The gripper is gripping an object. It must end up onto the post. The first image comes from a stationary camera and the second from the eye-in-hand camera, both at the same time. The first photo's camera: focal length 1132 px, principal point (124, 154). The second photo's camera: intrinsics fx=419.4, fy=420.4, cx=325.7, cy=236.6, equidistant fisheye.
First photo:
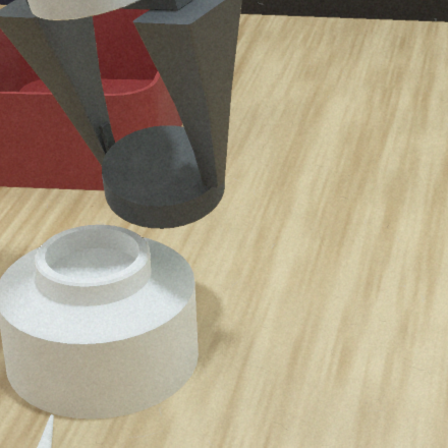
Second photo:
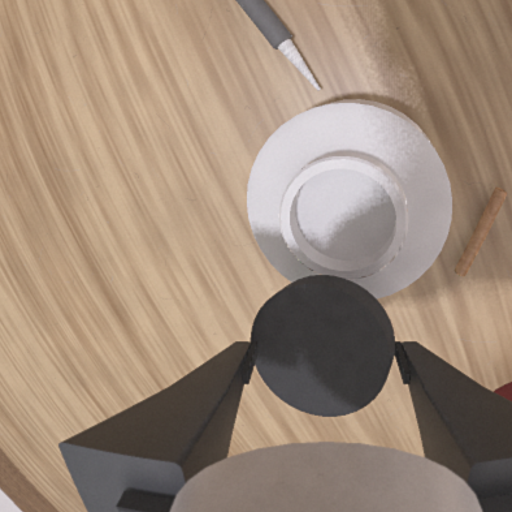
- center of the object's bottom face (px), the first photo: (164, 187)

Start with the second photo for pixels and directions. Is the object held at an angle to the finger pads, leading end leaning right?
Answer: yes
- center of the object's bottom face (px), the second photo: (327, 340)
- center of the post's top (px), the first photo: (92, 252)

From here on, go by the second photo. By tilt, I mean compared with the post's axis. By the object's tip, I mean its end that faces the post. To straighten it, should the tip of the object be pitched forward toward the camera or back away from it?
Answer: The tip should be pitched forward toward the camera.

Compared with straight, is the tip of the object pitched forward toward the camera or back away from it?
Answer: The tip is pitched back away from the camera.
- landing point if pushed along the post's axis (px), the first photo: (166, 212)
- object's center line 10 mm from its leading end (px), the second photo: (319, 351)
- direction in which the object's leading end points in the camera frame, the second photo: [0.29, -0.16, 0.94]

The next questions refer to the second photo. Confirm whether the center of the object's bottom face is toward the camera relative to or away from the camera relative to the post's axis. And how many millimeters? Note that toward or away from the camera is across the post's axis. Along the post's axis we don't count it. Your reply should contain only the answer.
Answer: 44.1 mm away

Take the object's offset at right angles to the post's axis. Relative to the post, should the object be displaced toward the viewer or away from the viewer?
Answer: Toward the viewer
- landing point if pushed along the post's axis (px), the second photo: (332, 323)
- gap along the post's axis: 12.9 mm
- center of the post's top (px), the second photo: (342, 221)
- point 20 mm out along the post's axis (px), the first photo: (88, 211)
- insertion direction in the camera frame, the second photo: [0.16, -0.35, 0.92]

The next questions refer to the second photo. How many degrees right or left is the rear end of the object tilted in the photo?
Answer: 11° left.

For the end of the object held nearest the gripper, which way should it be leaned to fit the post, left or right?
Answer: right

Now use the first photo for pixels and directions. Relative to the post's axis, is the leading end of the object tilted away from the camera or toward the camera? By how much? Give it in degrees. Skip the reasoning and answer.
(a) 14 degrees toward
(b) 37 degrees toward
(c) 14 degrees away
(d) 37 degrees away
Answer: c

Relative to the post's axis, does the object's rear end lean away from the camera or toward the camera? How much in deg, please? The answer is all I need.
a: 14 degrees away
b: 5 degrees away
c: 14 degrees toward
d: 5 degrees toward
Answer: c
